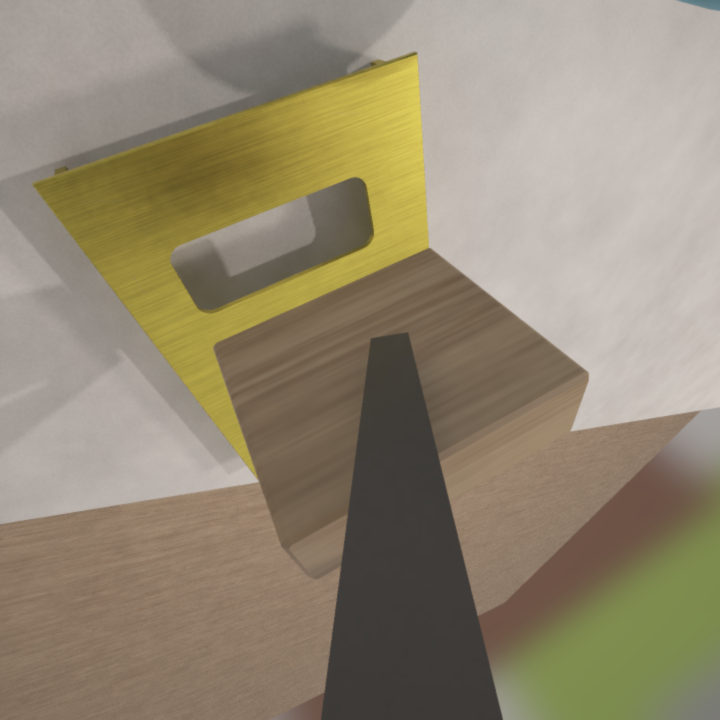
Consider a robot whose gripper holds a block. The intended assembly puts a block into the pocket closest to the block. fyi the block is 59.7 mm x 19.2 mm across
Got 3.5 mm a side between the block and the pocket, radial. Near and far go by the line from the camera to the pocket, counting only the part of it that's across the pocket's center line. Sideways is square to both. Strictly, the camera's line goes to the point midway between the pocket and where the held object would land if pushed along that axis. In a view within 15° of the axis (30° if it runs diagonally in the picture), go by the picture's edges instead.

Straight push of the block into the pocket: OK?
Yes. It's lined up and straight, so guide it straight in.
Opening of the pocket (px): [282, 247]
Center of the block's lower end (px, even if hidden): [334, 320]
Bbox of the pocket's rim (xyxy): [163, 172, 376, 318]
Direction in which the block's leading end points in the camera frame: [-0.44, -0.61, 0.66]
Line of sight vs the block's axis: 42.1°
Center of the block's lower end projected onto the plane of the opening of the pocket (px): [281, 247]
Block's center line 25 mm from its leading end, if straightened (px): [380, 381]
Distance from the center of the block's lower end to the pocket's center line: 0 mm
